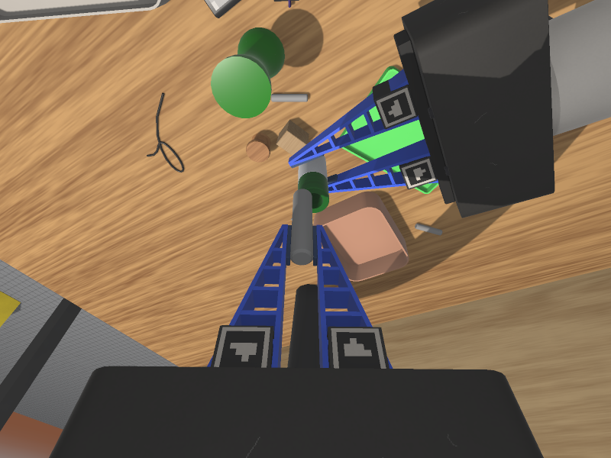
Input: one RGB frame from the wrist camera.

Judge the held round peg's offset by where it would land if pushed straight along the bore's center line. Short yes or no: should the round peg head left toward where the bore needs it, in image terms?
No
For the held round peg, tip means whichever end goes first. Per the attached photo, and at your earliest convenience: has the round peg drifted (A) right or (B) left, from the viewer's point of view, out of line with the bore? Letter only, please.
B
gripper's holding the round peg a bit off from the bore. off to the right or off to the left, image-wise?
to the left
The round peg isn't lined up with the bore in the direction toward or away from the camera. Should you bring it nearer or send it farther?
Farther
